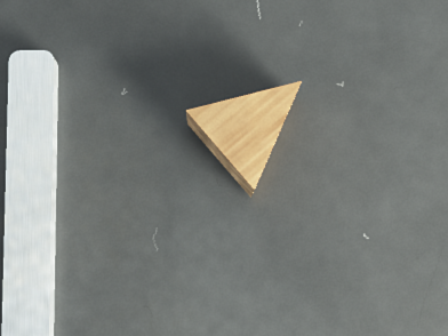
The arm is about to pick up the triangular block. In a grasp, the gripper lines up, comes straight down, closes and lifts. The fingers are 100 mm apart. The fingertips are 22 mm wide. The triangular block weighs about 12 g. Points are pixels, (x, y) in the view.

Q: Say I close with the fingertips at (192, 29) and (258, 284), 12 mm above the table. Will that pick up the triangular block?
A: Yes
